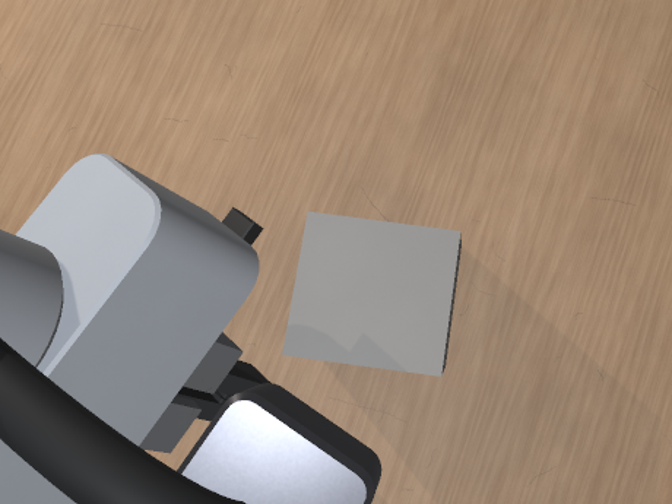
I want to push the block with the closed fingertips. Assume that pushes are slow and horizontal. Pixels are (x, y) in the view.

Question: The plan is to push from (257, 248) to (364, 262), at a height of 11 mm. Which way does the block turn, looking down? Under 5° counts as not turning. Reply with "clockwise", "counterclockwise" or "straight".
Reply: clockwise
